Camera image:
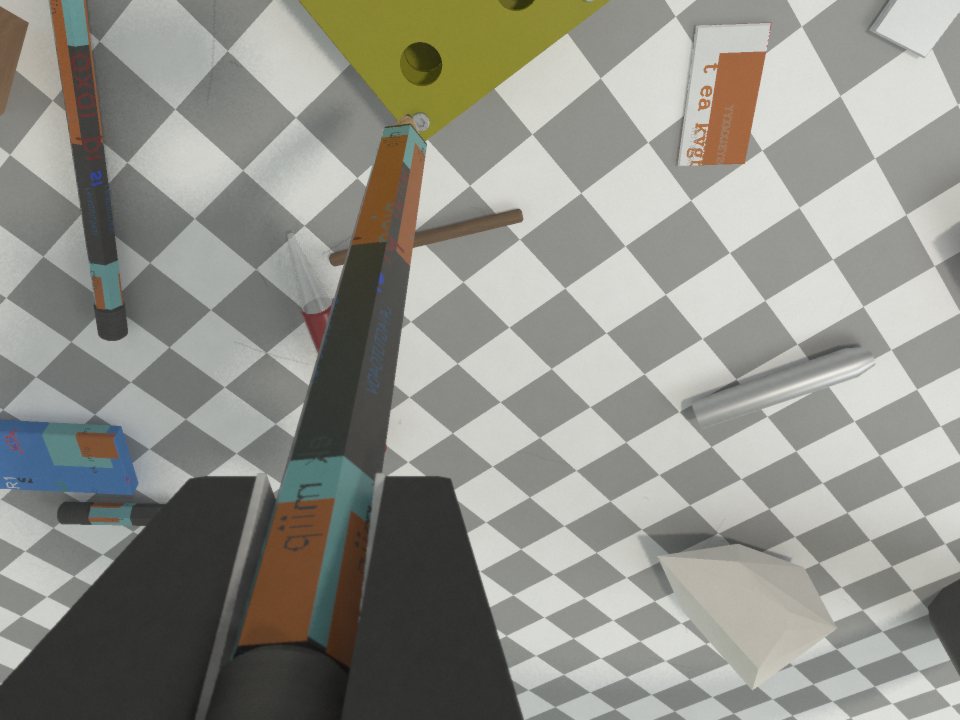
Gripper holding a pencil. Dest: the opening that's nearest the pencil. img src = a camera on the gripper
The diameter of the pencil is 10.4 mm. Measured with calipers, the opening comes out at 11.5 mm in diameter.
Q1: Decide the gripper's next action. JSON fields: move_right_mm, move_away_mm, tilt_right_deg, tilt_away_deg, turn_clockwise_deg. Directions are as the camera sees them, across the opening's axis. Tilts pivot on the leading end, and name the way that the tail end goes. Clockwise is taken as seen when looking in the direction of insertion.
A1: {"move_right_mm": 0.2, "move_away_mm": -0.1, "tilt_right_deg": 0, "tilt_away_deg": 0, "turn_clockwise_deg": 0}
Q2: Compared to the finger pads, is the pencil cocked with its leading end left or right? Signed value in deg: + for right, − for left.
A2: 0
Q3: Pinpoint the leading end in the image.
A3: [408, 116]
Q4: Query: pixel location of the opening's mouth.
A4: [421, 64]
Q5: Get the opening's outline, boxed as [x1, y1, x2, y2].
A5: [399, 42, 442, 86]
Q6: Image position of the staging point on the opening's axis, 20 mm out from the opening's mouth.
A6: [416, 86]
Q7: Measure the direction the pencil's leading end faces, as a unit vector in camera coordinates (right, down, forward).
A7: [-0.01, -0.60, 0.80]
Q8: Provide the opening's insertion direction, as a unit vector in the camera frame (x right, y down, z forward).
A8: [0.00, -0.60, 0.80]
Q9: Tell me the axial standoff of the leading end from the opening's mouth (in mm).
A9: 42
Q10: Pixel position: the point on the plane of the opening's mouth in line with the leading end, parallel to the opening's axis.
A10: [420, 64]
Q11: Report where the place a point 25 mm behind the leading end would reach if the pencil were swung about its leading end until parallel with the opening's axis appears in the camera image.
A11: [398, 158]
